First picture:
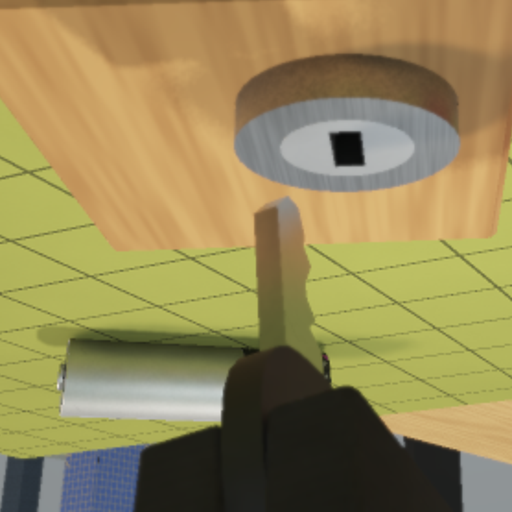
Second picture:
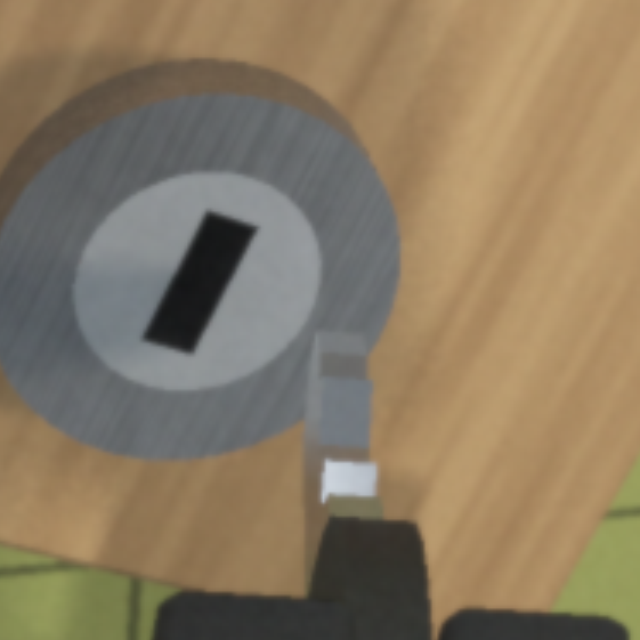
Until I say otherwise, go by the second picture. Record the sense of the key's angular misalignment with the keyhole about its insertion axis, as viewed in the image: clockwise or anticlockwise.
anticlockwise
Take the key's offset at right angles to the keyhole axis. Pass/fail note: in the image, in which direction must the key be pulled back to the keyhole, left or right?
Left
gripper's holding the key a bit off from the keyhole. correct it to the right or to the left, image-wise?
to the left
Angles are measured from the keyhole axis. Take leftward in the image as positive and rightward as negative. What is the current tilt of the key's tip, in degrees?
-14°
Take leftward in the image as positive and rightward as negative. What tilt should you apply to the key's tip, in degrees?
14°
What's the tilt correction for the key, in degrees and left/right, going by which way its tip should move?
14° left
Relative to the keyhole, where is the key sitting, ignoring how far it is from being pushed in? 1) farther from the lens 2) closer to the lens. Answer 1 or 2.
1
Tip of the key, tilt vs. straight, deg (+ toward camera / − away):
6°
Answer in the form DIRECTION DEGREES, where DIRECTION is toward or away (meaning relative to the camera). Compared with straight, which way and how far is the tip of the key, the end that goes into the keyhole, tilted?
toward 6
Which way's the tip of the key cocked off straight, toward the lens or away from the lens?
Toward
